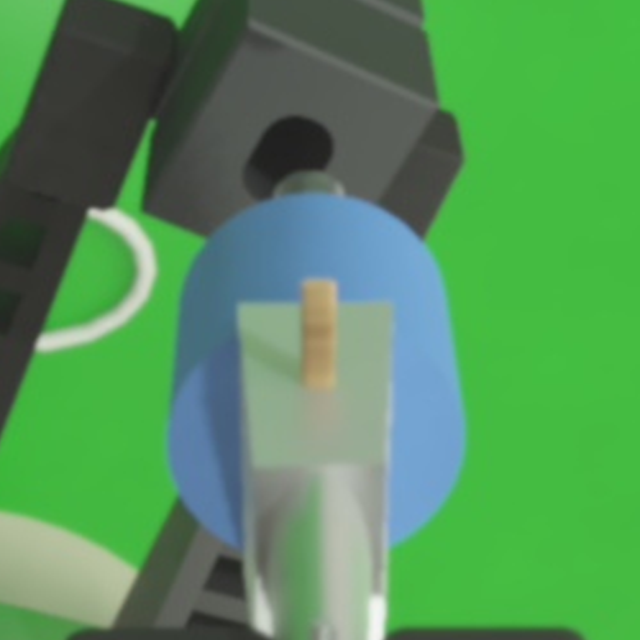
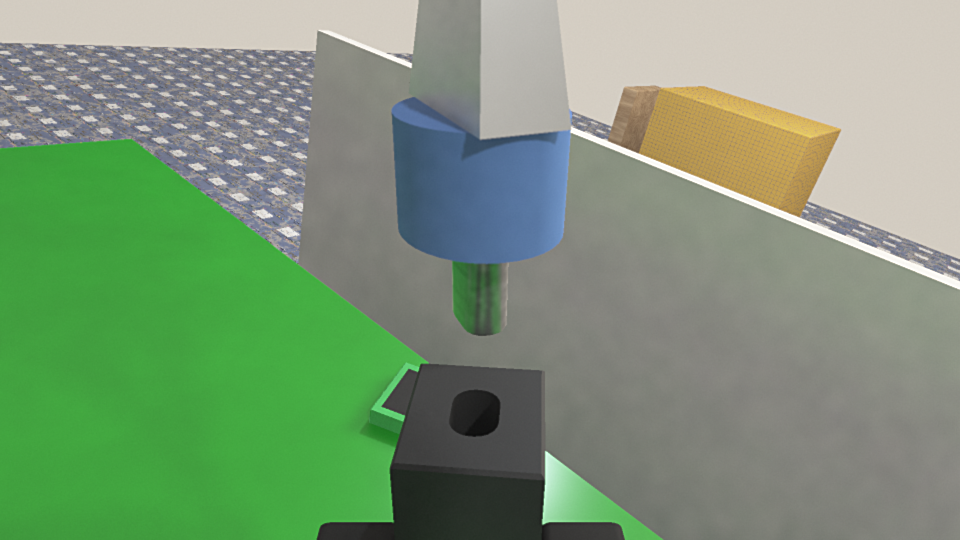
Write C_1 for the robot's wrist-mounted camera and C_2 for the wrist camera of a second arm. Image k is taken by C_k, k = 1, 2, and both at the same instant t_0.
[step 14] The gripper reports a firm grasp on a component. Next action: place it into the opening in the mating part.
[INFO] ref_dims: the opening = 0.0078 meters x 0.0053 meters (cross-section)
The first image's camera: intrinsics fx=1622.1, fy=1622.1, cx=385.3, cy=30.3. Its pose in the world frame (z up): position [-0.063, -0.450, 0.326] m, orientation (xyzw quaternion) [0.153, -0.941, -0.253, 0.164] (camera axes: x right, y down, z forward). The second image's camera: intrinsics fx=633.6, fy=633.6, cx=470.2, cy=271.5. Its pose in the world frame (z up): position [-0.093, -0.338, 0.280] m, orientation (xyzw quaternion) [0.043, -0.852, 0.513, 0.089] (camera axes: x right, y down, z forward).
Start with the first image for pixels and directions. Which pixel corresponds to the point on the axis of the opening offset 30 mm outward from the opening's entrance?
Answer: [290, 457]
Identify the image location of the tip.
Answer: [309, 215]
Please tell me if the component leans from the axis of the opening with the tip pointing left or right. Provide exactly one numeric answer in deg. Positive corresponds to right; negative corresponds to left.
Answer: 0
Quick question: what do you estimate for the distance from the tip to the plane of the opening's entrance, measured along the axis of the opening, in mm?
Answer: 10 mm
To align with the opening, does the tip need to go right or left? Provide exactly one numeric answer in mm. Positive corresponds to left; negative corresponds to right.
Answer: 1
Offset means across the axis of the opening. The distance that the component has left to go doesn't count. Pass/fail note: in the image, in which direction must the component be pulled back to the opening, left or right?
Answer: Left
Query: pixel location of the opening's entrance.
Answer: [288, 162]
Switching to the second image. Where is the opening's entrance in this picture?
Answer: [475, 412]
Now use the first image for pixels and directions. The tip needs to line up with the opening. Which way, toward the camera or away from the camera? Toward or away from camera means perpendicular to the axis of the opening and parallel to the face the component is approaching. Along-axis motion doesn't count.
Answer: away
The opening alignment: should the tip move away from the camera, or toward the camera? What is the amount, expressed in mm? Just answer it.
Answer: away, 2 mm
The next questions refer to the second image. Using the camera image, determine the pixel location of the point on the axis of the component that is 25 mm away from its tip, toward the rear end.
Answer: [481, 69]
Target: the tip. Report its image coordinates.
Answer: [479, 318]
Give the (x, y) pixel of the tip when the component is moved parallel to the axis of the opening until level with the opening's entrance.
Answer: [478, 396]
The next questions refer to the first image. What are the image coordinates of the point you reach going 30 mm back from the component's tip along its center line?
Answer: [319, 565]
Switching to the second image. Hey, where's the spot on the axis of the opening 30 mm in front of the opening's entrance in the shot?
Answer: [476, 135]
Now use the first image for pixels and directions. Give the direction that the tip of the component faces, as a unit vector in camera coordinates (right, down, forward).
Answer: [-0.06, -0.46, 0.89]
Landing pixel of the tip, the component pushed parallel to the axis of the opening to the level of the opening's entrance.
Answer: [306, 134]
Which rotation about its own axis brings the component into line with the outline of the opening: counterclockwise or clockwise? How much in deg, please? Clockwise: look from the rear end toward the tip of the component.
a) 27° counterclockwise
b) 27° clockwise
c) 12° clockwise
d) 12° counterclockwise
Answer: b
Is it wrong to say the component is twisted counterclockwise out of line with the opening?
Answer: No
